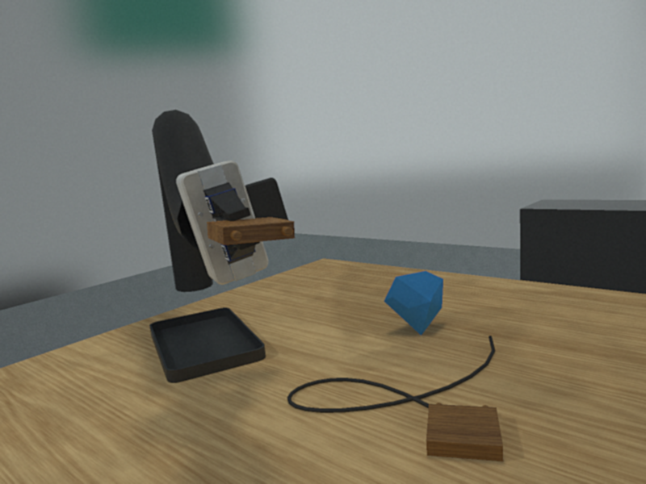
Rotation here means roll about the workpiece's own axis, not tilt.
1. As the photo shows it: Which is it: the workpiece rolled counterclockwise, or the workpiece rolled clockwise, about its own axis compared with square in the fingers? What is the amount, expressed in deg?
Clockwise, 14.7 degrees
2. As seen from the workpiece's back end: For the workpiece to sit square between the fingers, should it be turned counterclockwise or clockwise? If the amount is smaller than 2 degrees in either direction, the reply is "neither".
Clockwise
